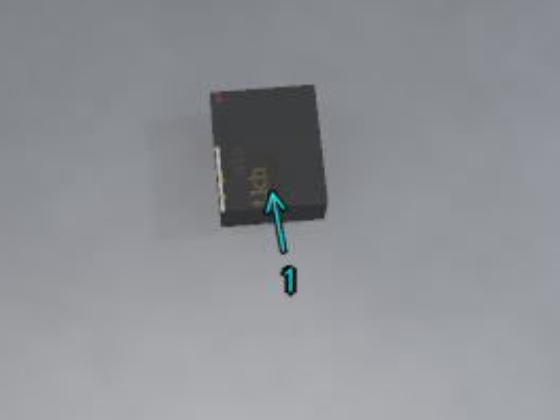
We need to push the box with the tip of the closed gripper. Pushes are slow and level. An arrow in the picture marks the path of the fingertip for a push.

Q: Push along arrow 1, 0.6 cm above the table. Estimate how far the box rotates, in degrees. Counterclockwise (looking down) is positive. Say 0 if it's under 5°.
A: 0
